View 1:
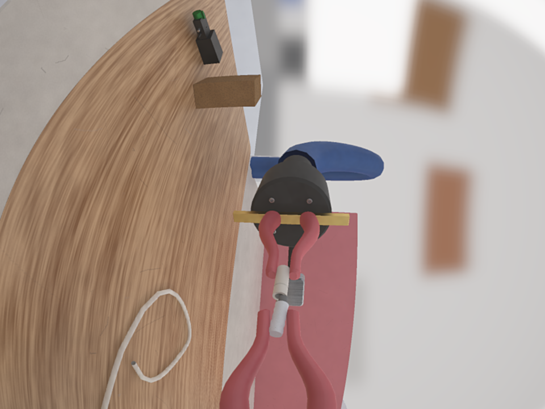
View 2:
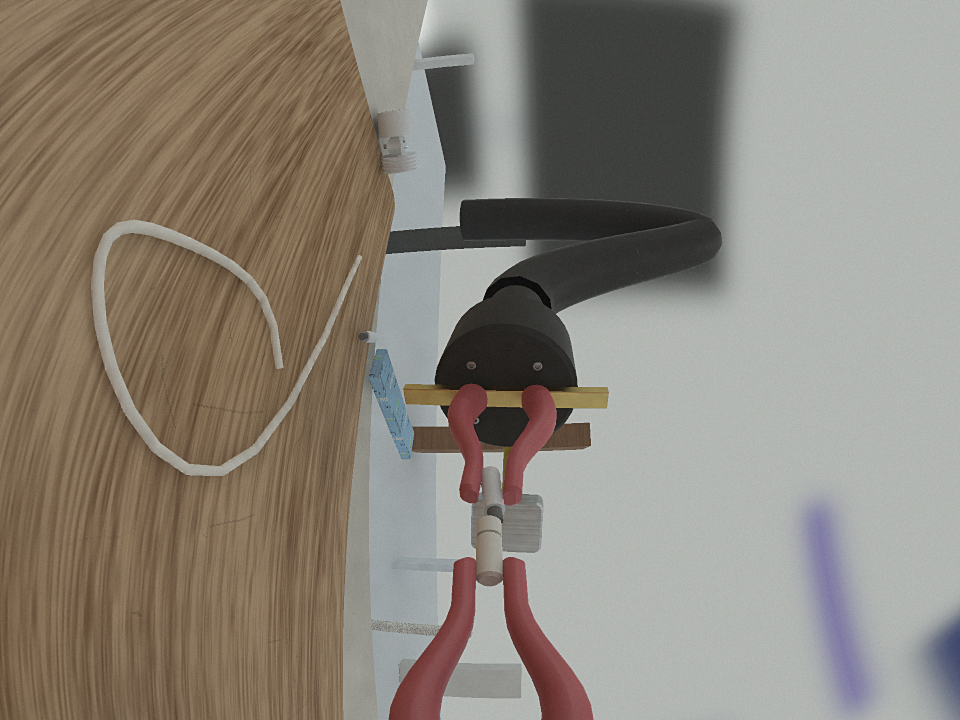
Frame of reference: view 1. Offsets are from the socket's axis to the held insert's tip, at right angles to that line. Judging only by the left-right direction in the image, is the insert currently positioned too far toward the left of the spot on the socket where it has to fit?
No
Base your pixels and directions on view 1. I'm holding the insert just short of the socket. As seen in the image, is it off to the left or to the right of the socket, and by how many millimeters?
To the right, 2.5 mm
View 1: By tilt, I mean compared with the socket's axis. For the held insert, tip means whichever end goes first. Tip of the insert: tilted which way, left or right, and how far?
4° to the right
